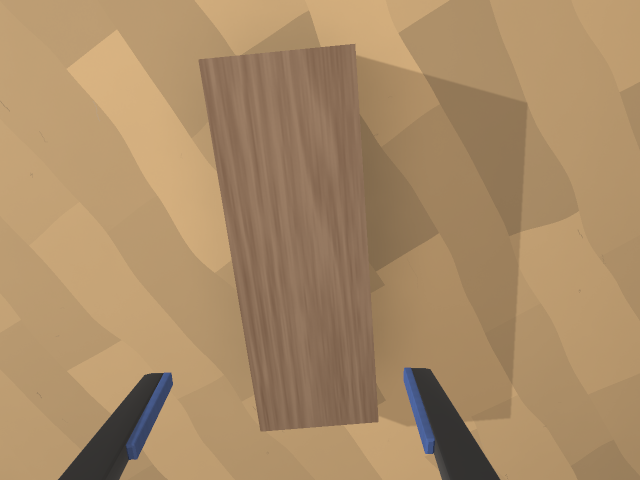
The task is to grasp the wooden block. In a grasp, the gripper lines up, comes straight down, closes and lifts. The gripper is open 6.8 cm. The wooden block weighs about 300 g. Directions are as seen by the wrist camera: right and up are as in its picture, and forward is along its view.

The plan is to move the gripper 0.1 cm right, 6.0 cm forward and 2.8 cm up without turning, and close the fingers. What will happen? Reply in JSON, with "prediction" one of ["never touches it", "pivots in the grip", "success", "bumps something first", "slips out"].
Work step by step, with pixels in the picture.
Open fingertips: (221, 270) and (379, 266)
Their height above the table: 5.5 cm
Way in: clear.
Between the pads: nothing. They close 0.8 cm short of it.
Answer: {"prediction": "never touches it"}
